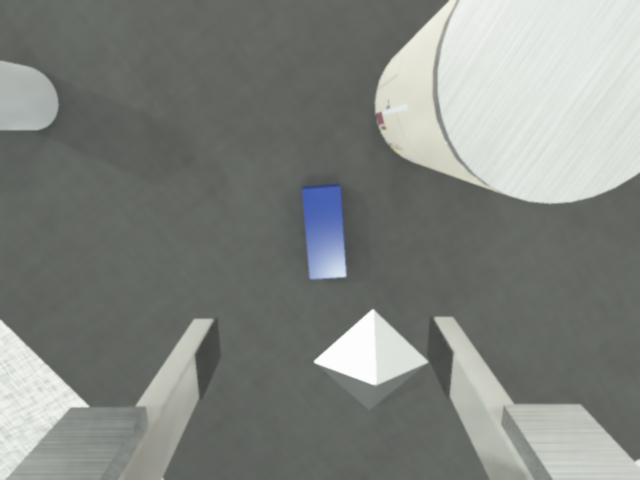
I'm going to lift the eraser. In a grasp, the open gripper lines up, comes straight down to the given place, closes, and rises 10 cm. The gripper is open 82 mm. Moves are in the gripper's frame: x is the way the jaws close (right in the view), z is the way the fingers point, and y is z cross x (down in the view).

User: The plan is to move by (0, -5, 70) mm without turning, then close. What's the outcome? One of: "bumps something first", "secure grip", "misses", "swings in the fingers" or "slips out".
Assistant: misses

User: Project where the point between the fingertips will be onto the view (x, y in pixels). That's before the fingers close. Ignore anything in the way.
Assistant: (323, 265)
